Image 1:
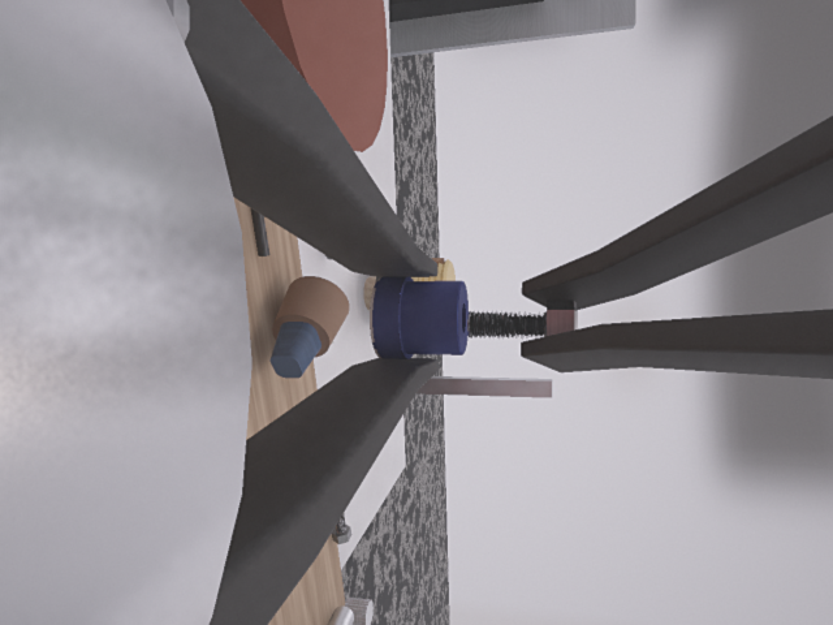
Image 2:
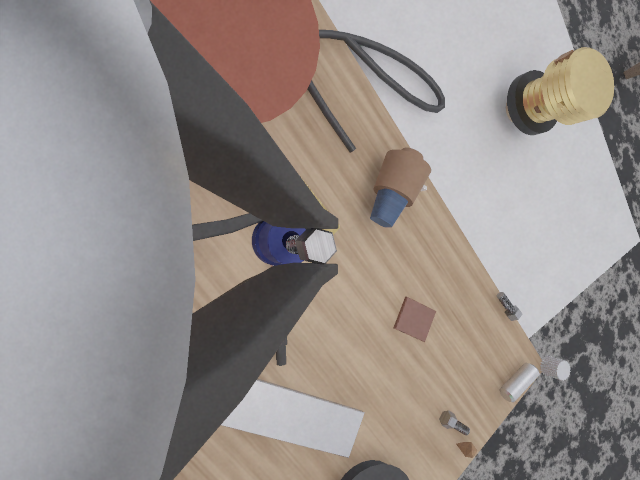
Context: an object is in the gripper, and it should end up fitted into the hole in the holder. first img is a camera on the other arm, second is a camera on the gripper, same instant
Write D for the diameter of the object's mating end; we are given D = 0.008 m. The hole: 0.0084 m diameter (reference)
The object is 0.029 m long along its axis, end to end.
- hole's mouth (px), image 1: (463, 317)
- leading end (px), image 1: (469, 324)
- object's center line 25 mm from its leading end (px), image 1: (560, 325)
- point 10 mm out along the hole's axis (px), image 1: (499, 318)
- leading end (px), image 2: (294, 244)
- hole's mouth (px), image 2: (291, 240)
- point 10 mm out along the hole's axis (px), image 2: (299, 240)
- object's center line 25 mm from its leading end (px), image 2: (316, 246)
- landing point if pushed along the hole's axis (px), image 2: (293, 244)
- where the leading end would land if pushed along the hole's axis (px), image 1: (464, 324)
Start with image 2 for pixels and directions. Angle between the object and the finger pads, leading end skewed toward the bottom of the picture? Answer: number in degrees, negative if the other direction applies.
0
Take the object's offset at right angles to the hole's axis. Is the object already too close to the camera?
No
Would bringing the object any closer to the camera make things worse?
No
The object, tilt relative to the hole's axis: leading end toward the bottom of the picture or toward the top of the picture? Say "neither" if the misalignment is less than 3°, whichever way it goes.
neither
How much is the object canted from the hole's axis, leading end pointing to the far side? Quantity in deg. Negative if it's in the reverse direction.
-1
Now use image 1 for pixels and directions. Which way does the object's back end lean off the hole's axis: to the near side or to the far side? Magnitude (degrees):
0°
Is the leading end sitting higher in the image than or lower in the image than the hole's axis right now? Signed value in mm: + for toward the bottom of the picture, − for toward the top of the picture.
1.8
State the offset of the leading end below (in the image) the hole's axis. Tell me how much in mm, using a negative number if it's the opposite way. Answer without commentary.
1.8
